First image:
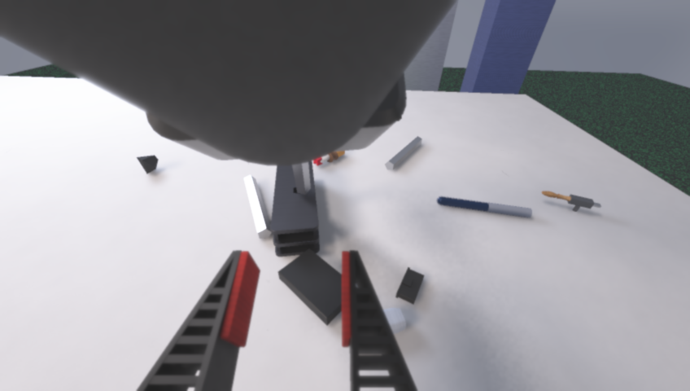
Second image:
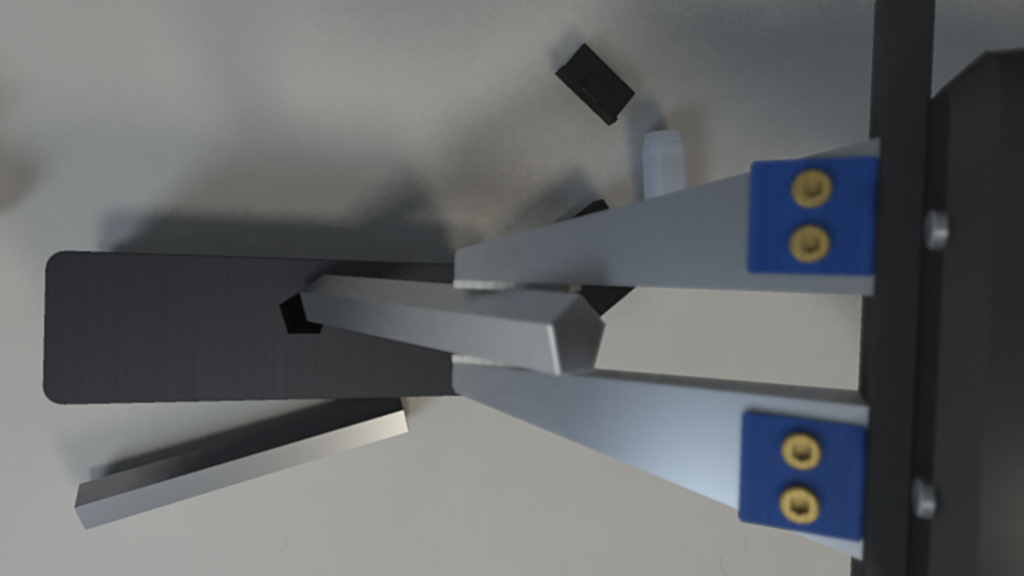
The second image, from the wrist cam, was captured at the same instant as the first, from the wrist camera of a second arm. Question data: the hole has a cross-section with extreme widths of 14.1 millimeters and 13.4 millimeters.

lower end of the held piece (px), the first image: (303, 188)
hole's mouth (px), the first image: (299, 189)
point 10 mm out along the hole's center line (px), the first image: (298, 181)
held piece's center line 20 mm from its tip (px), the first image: (301, 178)
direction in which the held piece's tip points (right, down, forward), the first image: [-0.06, 0.46, 0.89]
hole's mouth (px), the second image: (304, 313)
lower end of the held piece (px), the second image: (322, 300)
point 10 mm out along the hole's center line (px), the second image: (302, 315)
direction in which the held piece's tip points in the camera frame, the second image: [-0.66, -0.04, 0.75]
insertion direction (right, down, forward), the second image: [-0.26, -0.02, 0.97]
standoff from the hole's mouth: 4.7 mm
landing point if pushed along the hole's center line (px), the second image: (323, 299)
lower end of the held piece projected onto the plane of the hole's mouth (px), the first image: (303, 192)
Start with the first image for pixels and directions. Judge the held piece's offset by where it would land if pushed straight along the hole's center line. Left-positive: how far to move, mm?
3.9 mm
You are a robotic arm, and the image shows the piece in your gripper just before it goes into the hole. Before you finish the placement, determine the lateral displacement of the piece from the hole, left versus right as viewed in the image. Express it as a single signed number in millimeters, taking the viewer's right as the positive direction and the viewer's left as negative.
+3.9 mm
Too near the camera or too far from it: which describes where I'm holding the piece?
Too near the camera.
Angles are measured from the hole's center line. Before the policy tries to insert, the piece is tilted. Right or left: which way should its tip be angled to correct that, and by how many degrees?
Left, 2 degrees
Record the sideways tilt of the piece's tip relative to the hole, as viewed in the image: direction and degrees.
Right, 2°
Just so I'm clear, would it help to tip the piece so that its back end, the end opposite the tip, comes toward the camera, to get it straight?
No
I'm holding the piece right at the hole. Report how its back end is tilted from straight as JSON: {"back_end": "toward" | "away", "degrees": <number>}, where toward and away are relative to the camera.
{"back_end": "toward", "degrees": 26}
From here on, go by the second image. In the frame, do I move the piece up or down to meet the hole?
down
